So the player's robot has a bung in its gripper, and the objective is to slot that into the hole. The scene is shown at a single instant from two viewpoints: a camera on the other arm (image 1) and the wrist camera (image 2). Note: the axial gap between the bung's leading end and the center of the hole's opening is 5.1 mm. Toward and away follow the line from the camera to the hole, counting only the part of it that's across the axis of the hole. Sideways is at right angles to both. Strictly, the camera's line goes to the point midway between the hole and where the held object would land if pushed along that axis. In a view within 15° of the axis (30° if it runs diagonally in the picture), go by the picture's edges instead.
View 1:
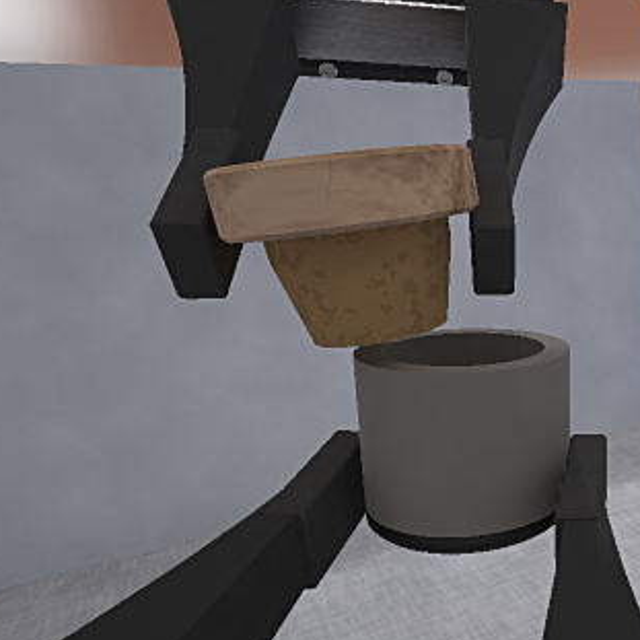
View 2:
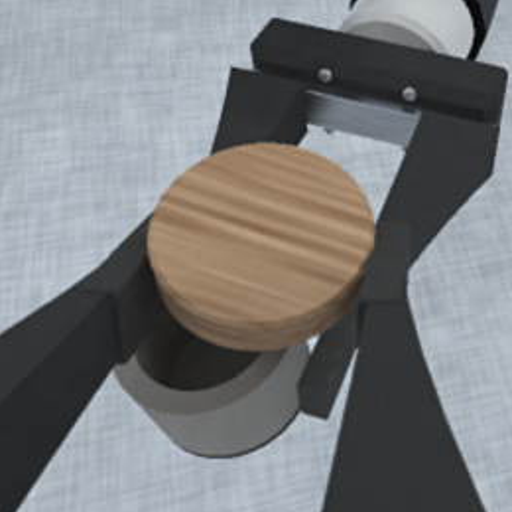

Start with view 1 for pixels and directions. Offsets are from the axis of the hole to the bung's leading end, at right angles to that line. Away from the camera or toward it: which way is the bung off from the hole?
toward
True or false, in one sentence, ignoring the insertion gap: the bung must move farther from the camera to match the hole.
True, it must move farther from the camera.
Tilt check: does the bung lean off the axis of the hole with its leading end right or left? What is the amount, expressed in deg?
8.3 degrees right
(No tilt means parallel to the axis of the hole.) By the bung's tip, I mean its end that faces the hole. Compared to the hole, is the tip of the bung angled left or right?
Right.
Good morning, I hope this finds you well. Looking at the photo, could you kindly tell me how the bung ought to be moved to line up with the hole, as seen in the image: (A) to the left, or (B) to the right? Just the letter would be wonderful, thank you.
B
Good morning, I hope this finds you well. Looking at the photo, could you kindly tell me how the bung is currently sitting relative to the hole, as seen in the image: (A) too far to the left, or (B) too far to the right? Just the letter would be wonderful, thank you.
A
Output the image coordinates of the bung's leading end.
(382, 330)
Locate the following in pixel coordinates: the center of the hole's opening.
(465, 347)
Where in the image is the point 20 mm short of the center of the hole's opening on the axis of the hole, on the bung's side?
(461, 252)
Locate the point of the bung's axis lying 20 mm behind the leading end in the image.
(359, 227)
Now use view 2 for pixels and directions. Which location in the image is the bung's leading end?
(268, 298)
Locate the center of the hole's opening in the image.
(204, 323)
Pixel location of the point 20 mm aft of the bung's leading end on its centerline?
(267, 255)
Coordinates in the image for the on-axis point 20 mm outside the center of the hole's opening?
(183, 284)
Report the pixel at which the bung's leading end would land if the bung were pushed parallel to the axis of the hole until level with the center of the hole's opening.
(272, 307)
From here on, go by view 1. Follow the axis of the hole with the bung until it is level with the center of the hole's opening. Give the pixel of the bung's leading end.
(384, 355)
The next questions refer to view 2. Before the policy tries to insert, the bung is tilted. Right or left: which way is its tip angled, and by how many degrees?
Left, 7.4 degrees
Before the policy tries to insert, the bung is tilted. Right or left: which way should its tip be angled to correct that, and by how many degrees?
Right, 7.4 degrees
